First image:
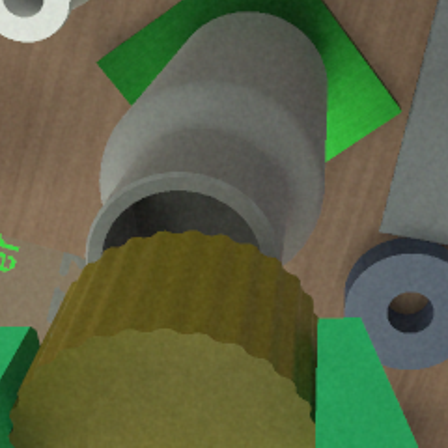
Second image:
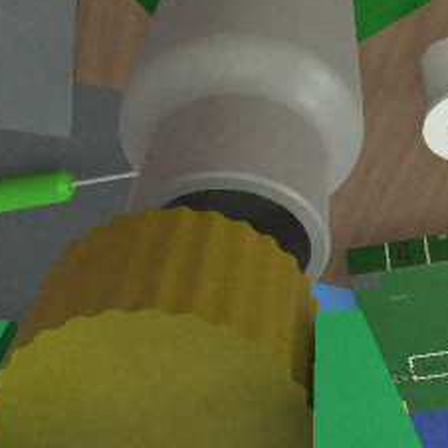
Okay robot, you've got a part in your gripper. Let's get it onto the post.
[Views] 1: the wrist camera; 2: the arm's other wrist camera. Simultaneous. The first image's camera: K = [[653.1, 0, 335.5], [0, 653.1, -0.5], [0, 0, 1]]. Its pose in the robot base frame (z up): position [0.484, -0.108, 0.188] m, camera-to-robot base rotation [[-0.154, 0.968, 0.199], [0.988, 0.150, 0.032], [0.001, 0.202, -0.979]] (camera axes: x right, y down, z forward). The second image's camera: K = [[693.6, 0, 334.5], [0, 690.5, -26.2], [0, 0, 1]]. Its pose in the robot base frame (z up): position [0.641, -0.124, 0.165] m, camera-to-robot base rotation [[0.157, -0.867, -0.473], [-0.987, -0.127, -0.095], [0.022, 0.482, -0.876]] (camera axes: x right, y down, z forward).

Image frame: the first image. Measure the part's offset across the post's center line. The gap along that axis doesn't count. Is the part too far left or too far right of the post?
right
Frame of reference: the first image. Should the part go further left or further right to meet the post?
left
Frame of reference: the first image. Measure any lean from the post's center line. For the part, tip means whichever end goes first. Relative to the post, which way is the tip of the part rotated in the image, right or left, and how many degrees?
Left, 3 degrees
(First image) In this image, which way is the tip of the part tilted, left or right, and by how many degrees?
Left, 3 degrees
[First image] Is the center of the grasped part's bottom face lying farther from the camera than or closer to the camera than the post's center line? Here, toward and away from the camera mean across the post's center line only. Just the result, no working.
farther
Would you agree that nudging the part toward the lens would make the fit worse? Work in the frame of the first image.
No
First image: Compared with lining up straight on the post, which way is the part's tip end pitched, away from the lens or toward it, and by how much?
Toward the lens, 8°
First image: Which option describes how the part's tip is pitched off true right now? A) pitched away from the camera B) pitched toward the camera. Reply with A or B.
B
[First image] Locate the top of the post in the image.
[182, 264]
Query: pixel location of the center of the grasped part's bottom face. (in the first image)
[192, 335]
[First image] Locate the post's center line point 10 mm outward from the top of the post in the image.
[166, 304]
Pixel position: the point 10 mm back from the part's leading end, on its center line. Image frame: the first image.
[176, 399]
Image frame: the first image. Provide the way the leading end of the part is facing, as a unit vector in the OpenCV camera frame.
[-0.01, -0.35, 0.94]
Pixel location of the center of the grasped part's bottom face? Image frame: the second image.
[180, 319]
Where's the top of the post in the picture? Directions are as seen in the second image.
[225, 250]
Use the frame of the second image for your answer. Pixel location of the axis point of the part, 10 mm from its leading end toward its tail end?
[164, 386]
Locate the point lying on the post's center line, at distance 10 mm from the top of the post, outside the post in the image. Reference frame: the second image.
[217, 309]
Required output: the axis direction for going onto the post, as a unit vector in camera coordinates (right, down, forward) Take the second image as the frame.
[-0.02, -0.48, 0.88]
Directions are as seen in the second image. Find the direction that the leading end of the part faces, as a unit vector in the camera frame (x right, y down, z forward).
[-0.01, -0.35, 0.94]
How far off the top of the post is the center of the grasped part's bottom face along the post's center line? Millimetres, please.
13.3 mm
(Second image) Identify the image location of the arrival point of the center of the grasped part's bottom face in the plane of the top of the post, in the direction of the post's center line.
[195, 239]
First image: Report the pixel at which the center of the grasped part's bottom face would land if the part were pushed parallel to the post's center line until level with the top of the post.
[209, 278]
